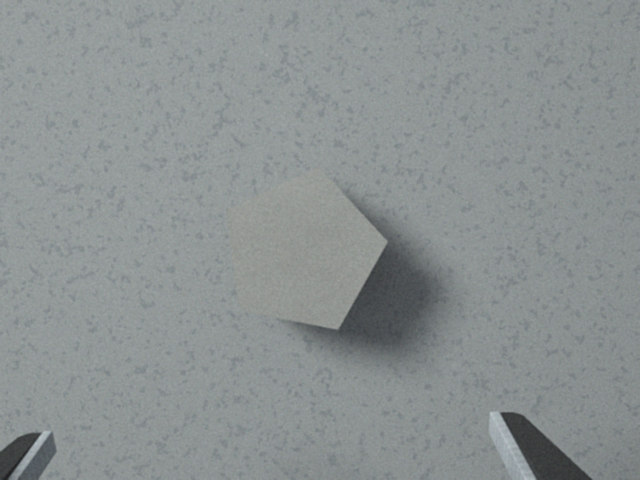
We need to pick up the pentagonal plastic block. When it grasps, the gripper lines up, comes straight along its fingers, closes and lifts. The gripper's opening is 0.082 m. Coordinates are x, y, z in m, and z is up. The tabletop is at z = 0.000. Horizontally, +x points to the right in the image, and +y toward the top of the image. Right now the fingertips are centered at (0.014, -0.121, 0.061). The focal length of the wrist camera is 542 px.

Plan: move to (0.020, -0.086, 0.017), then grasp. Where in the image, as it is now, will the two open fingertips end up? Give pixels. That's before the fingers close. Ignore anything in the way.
(154, 243) and (461, 230)

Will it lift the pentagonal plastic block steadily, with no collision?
Yes.

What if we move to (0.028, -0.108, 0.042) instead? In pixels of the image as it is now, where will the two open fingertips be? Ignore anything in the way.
(157, 345) and (523, 329)

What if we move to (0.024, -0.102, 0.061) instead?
(105, 337) and (541, 318)
